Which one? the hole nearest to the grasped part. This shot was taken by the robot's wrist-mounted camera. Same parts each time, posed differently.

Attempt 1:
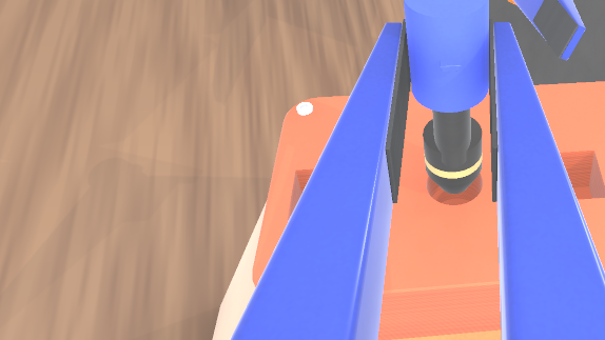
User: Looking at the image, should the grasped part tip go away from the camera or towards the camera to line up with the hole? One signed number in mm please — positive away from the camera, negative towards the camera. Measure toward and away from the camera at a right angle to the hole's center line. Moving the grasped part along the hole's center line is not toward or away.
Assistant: 0.0
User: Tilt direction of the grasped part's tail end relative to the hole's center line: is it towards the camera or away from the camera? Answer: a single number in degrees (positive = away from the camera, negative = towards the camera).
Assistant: 0.0
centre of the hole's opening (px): [454, 183]

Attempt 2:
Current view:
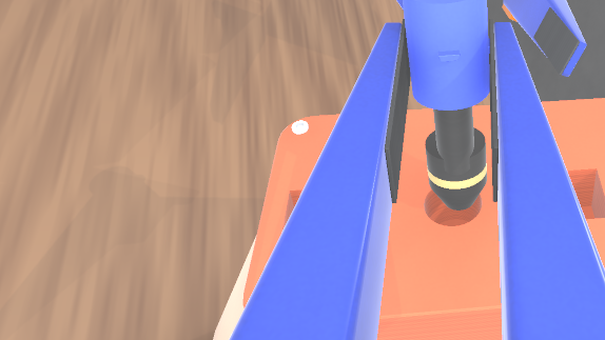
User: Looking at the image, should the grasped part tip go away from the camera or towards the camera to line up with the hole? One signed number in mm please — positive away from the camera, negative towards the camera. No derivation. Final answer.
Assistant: +0.2
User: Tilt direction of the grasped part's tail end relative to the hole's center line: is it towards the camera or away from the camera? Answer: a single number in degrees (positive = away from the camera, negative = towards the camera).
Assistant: +7.4
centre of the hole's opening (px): [453, 203]

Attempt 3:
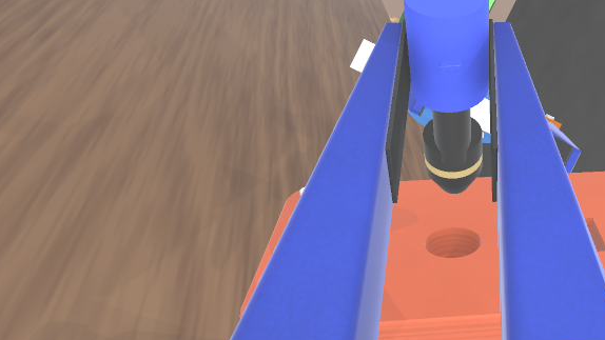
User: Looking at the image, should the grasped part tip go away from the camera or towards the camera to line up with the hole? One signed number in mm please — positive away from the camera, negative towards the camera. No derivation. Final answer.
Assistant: -5.4
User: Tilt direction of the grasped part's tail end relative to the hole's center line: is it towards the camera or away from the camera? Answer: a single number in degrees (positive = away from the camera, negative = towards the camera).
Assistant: -22.5
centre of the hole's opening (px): [452, 242]

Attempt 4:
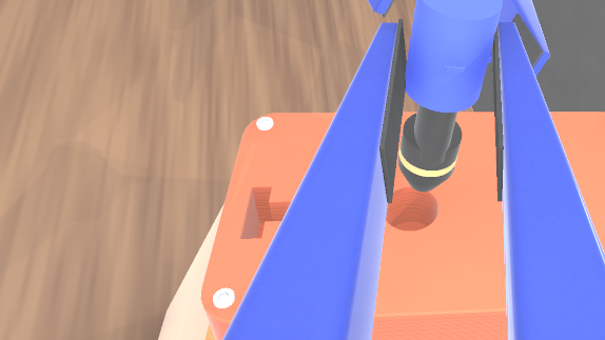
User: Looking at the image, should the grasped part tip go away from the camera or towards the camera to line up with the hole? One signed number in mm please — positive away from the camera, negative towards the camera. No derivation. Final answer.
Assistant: -2.5
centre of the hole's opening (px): [410, 208]

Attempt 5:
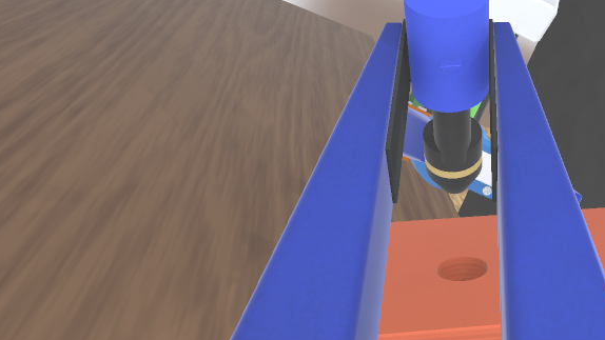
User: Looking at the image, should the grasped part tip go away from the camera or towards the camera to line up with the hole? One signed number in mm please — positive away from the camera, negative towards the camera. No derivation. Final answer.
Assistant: +8.9
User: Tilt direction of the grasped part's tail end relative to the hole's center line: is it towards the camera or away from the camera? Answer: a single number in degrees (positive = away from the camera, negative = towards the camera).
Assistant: -29.3
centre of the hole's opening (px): [462, 268]
